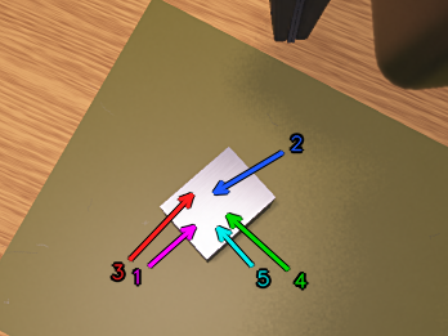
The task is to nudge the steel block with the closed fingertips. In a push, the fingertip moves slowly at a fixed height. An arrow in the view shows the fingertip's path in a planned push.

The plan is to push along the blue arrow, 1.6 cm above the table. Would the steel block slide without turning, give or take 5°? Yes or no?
No
